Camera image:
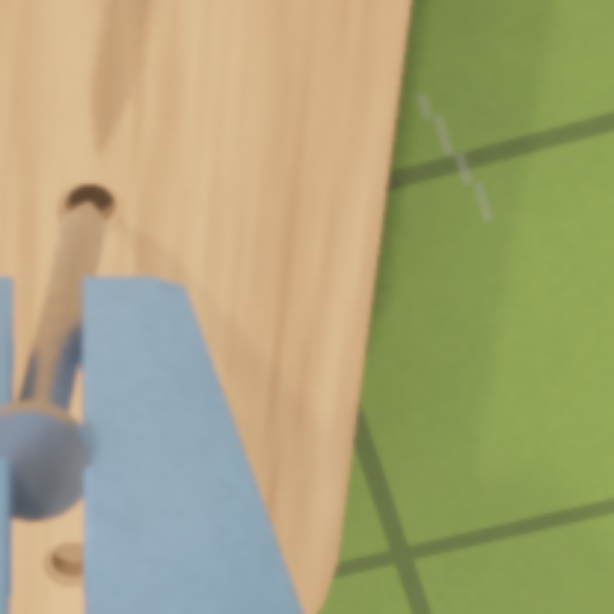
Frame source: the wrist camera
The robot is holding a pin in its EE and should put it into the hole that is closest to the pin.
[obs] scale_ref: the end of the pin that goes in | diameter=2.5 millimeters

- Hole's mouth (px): (90, 209)
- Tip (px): (89, 204)
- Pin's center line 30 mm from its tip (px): (35, 439)
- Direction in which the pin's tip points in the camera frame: [0.10, -0.40, 0.91]
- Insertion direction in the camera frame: [0.04, -0.57, 0.82]
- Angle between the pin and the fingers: 20°
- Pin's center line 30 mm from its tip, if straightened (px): (72, 548)
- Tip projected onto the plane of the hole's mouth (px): (90, 183)
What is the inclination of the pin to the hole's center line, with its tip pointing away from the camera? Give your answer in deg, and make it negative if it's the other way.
11
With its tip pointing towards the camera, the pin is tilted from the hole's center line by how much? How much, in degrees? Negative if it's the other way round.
-11
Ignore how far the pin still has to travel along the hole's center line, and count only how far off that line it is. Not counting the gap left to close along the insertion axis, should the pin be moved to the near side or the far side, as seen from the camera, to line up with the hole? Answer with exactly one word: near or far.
far
